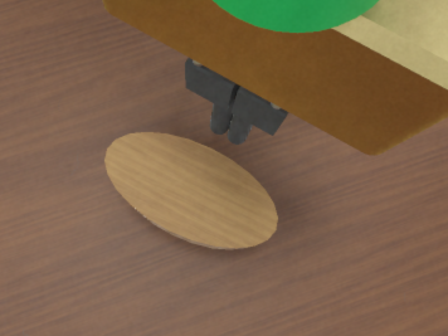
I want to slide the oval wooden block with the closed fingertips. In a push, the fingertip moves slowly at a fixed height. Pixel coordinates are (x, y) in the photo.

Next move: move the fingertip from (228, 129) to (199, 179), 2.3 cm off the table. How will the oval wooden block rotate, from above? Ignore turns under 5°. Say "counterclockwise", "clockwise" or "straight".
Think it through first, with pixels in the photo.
In the photo, it goes mostly down.
The center of mass is at (190, 194).
The push's line passes through the center of mass.
Pushing down, through the center of mass, slides it with almost no turn.
Answer: straight
